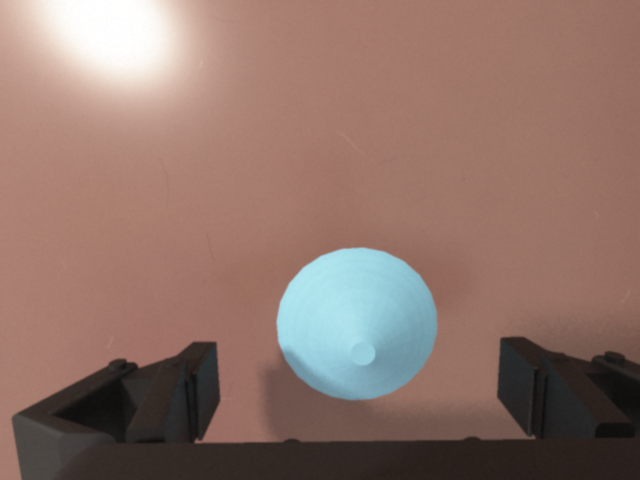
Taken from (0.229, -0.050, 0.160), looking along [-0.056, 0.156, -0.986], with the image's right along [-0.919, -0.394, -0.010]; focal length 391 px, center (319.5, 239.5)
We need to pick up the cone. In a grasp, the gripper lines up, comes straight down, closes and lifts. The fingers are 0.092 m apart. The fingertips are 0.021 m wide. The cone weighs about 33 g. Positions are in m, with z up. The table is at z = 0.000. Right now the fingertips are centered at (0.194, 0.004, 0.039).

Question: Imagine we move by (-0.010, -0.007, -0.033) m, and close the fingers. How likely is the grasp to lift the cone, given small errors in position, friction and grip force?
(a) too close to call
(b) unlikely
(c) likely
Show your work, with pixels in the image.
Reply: Open fingertips: (267, 326) and (491, 322)
Their height above the table: 0.007 m
Way in: clear.
The fingers overlap it by 0.019 m from their tips.
They meet a corner or a slope.
That's too steep for friction to hold.
Answer: b

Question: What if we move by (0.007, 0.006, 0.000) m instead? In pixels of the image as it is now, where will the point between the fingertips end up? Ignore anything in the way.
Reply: (331, 377)

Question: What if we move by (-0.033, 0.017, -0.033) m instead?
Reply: (404, 394)

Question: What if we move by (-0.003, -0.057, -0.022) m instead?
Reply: (425, 209)
